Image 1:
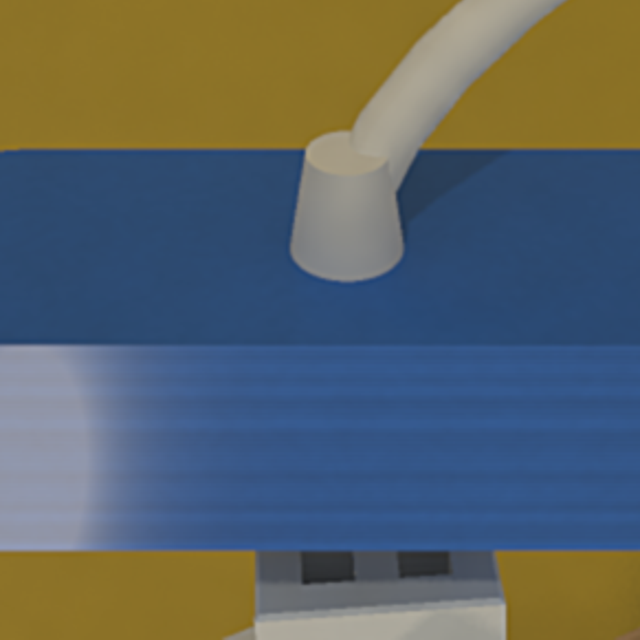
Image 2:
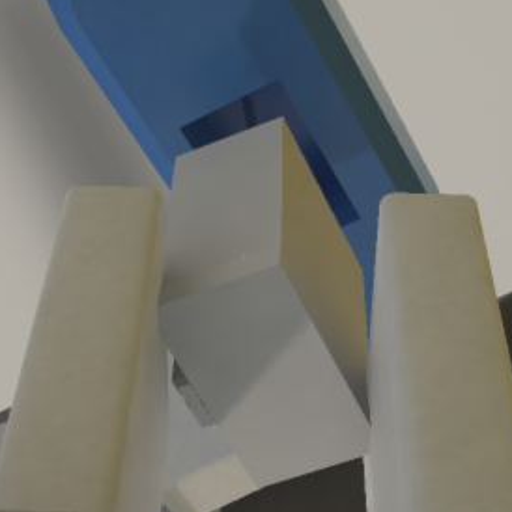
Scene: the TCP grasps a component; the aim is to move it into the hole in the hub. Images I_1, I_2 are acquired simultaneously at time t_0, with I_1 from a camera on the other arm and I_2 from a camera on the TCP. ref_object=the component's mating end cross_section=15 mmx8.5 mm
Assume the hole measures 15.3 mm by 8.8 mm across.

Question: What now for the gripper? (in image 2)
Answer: Swing the component's back end 6.6 degrees right, pivoting on its leading end. Turn it 2.5 degrees counterclockwise, as seen from its back end. Move the component 0.6 mm right and 1.7 mm farther from the camera. Then slide it straight in.
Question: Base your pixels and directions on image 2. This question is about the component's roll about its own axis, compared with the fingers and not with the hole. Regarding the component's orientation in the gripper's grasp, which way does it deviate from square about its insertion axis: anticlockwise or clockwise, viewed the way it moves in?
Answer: Anticlockwise
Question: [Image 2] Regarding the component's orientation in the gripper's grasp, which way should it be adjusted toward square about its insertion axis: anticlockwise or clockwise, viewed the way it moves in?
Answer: Clockwise
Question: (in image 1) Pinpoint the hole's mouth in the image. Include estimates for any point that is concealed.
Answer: (346, 467)
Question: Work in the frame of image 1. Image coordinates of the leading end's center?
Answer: (375, 561)
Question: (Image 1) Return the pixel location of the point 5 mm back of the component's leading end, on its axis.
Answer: (379, 623)
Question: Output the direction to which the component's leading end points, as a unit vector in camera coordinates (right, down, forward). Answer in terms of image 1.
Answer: [-0.05, -0.91, -0.42]
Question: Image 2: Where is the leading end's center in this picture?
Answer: (271, 213)
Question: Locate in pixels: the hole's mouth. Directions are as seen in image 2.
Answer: (272, 174)
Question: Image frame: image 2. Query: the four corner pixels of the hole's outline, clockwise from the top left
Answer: (178, 128), (278, 78), (361, 218), (267, 262)
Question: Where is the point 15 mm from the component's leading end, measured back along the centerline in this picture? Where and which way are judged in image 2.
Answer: (268, 342)
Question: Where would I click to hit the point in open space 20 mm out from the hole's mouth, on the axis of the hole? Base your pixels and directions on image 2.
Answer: (303, 333)
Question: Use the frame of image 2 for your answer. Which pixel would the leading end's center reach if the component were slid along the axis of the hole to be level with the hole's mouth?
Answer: (261, 158)
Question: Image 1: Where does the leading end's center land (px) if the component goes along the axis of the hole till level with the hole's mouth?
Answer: (377, 468)
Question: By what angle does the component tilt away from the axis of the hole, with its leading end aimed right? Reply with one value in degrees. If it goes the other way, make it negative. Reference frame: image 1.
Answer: -3.1
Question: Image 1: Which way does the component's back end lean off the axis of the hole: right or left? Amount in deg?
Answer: Right, 3.1 degrees
